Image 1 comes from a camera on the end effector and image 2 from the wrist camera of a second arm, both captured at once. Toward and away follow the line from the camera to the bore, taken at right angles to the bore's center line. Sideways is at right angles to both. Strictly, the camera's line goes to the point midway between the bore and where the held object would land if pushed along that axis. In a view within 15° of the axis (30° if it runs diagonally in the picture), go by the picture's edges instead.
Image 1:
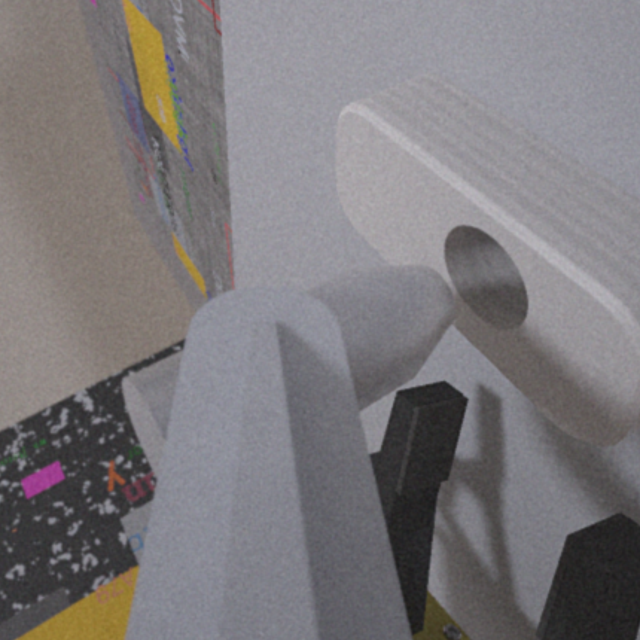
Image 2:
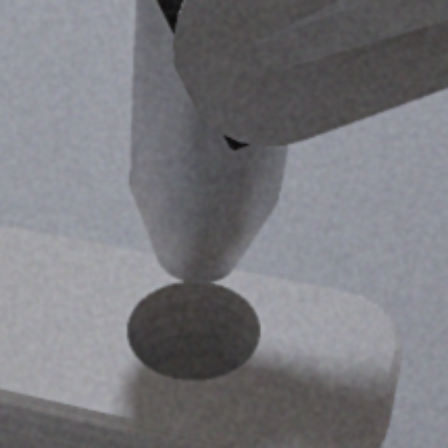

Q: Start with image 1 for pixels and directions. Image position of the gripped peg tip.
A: (430, 295)

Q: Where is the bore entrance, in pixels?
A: (483, 277)

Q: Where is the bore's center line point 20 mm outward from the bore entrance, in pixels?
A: (394, 327)

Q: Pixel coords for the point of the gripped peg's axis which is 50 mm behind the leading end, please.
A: (168, 438)

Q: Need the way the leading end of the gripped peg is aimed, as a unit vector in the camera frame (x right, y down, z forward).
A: [0.84, -0.34, 0.43]

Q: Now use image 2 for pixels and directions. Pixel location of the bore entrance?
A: (193, 328)

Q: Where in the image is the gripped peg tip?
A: (196, 257)

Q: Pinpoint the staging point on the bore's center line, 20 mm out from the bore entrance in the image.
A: (194, 227)

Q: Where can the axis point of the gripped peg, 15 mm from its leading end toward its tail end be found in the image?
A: (206, 165)

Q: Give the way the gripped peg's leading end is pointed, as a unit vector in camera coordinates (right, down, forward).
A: [-0.06, 0.64, 0.77]

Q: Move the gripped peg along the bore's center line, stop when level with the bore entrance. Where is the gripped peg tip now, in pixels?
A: (196, 315)

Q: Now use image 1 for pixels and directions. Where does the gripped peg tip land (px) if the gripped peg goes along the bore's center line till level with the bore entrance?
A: (484, 265)

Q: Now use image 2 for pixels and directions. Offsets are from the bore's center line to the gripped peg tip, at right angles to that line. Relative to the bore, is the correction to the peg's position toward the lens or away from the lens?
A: Toward the lens

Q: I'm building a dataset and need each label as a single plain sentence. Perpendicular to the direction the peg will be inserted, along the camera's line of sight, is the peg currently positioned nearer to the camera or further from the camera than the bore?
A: It is positioned further from the camera.

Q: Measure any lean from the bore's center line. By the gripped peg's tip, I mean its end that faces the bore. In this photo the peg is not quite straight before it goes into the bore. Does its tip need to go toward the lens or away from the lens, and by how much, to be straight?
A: Away from the lens, 5°

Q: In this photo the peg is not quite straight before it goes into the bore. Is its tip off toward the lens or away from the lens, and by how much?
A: Toward the lens, 5°

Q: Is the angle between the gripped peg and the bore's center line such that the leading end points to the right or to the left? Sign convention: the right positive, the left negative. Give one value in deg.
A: -5

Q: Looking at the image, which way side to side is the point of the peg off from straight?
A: Left

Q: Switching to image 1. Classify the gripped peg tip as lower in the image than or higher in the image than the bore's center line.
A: higher
